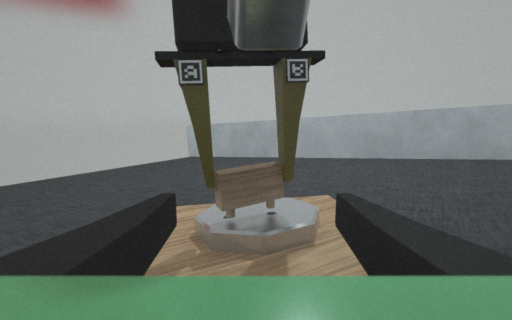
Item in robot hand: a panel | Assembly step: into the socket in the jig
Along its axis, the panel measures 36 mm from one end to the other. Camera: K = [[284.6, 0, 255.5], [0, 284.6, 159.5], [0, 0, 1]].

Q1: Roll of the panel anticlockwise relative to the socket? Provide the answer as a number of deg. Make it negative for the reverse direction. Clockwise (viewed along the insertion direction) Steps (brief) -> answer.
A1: Across its bottom, its midline runs from (226, 217) to (274, 206)
Matched to the socket, that would run from (224, 214) to (277, 209)
So it's rolled about 21° anticlockwise
Answer: 21

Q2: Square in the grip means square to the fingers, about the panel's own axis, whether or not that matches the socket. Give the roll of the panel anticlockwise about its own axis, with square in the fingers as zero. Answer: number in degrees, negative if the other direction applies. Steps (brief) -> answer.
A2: Across its bottom, its midline runs from (226, 217) to (274, 206)
Square in the fingers, that would run from (224, 214) to (276, 208)
So it's rolled about 16° anticlockwise
Answer: 16

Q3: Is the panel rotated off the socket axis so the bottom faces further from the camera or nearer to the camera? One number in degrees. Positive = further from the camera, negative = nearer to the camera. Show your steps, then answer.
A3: If it were straight, the panel would be seen about 73° from end-on
It's seen about 68° from end-on
Its rear end leans 73 - 68 = 5° nearer to the camera, so its bottom points further from the camera
Answer: 5

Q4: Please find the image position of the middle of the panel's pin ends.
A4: (251, 211)

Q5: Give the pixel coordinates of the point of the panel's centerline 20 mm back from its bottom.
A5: (249, 187)

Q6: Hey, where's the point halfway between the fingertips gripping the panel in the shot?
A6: (249, 183)

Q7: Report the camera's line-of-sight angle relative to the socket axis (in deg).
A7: 73

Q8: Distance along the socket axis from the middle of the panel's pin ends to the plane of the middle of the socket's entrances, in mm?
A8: 3.4 mm

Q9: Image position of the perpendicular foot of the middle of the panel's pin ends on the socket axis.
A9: (249, 210)

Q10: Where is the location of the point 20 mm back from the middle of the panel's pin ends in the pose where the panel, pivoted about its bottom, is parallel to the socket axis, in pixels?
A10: (249, 186)
